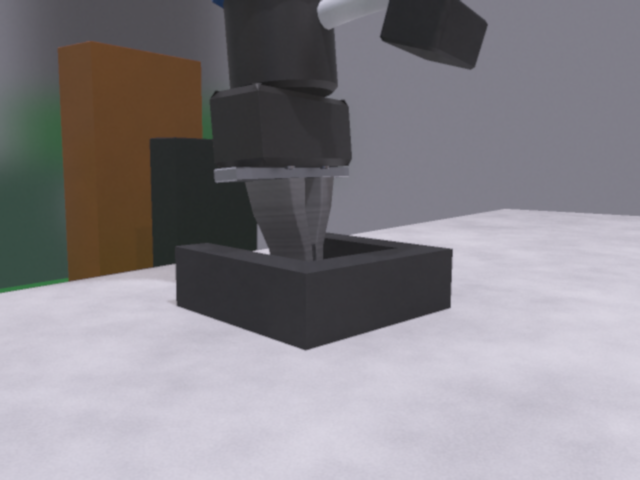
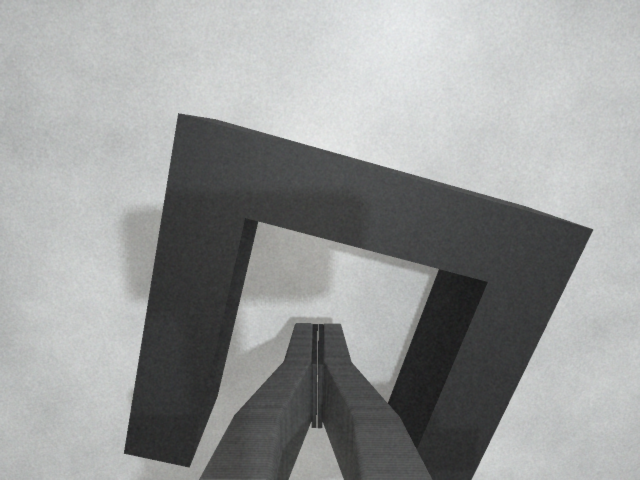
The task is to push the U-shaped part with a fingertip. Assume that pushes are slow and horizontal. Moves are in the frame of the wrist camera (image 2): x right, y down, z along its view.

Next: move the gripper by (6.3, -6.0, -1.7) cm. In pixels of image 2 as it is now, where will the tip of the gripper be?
(534, 161)

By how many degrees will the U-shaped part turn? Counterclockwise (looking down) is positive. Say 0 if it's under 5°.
17
